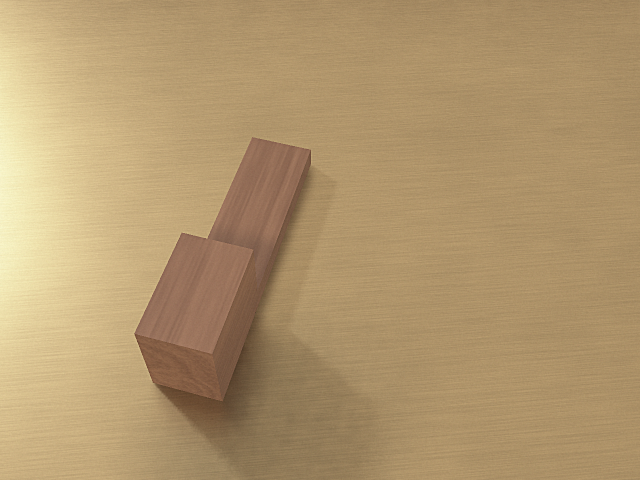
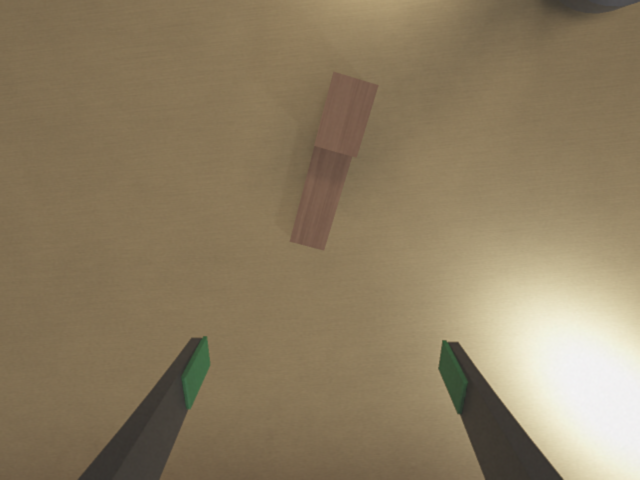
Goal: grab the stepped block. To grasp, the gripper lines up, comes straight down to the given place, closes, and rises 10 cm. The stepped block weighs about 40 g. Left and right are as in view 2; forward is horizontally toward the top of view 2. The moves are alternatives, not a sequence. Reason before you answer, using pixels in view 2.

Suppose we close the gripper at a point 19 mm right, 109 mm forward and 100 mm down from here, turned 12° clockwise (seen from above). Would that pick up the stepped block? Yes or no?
Open fingertips: [277, 57] and [439, 95]
Their height above the table: 47 mm
Way in: clear.
Between the pads: nothing. They close 9 mm short of it.
Answer: No

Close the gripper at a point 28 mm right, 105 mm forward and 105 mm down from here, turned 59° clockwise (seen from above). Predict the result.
Open fingertips: [334, 4] and [409, 156]
Their height above the table: 42 mm
Way in: clear.
Between the pads: nothing. They close 4 mm short of it.
Answer: The fingers miss it, and close on air.
